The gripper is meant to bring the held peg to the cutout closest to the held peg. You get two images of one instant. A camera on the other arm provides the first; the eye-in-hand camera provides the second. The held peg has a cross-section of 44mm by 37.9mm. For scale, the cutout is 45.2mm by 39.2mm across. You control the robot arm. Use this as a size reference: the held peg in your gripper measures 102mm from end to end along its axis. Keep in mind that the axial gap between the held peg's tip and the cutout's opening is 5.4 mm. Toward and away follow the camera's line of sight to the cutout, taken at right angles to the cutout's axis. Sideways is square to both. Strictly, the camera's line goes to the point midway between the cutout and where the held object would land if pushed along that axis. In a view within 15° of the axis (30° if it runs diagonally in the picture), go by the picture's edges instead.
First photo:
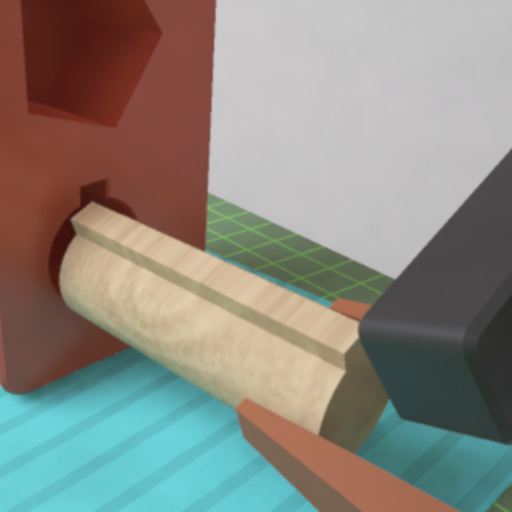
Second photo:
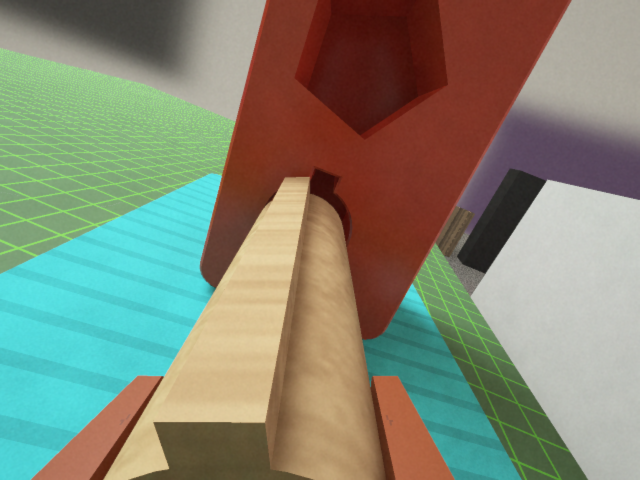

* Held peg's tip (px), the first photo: (102, 264)
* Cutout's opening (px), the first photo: (96, 252)
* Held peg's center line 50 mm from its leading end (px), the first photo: (209, 322)
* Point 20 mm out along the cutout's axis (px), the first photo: (132, 272)
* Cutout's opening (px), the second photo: (306, 227)
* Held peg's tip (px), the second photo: (299, 234)
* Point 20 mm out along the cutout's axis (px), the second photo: (300, 243)
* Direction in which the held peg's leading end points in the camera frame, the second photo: [0.01, -0.40, 0.92]
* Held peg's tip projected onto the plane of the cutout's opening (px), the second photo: (301, 230)
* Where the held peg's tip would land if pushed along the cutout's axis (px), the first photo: (93, 259)

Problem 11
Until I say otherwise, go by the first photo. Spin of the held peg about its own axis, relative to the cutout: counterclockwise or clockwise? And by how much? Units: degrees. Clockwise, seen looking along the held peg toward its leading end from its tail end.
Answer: Counterclockwise, 21.0 degrees

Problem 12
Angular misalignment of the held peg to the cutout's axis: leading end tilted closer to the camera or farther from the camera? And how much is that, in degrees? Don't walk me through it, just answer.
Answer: Closer, 4.2 degrees

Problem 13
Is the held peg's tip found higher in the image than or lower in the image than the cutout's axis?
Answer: Lower

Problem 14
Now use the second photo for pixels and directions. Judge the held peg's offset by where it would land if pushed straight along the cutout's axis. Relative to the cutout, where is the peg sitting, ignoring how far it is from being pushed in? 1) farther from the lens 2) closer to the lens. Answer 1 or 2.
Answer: 1

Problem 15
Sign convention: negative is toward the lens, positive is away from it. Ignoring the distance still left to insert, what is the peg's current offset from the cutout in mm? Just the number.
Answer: 2.3
